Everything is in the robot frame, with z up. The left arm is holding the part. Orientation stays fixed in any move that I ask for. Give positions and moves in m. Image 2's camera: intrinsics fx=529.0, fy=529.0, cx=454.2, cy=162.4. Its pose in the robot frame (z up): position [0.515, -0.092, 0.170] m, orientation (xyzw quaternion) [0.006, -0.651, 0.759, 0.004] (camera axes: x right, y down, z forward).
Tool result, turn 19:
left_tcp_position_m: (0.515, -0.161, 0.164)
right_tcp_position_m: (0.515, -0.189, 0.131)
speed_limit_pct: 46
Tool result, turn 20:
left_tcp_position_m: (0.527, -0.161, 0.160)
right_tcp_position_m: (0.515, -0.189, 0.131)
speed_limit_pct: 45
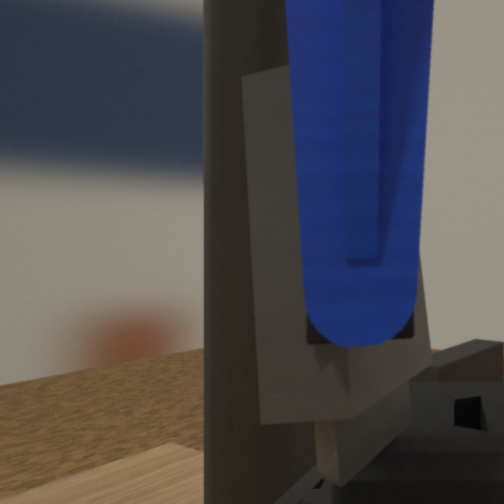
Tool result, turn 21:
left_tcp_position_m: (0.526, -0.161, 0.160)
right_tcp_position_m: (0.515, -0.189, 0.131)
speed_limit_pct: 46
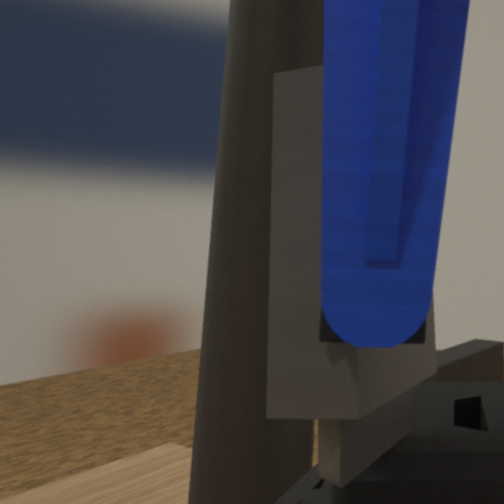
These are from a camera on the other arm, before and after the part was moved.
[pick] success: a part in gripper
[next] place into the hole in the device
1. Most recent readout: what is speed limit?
46%

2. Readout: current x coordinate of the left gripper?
0.526 m

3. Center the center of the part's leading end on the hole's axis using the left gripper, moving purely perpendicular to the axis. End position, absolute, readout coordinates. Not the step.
(0.513, -0.183, 0.159)
